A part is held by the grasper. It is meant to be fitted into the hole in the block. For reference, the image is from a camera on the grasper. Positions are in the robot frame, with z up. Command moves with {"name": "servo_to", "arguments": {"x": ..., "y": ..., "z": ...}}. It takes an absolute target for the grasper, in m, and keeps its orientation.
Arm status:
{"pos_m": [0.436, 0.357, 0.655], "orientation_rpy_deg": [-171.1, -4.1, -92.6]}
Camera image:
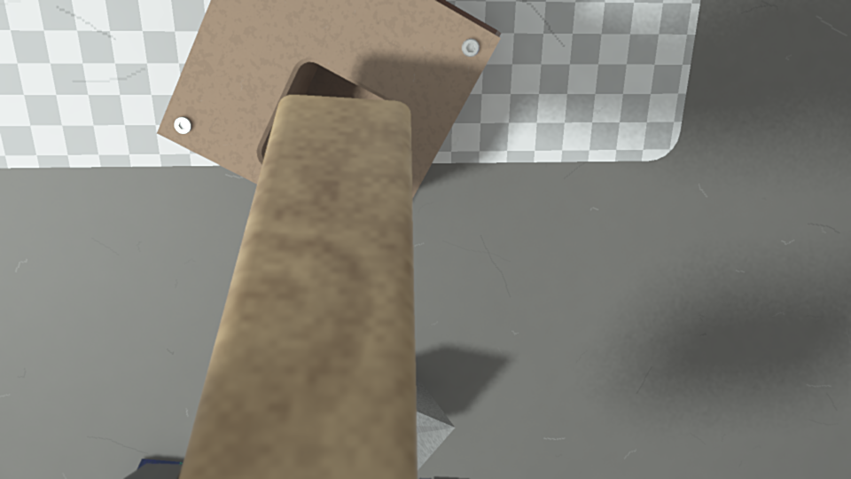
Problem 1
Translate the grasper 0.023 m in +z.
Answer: {"name": "servo_to", "arguments": {"x": 0.436, "y": 0.357, "z": 0.678}}
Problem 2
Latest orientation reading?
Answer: [-171.1, -4.1, -92.6]
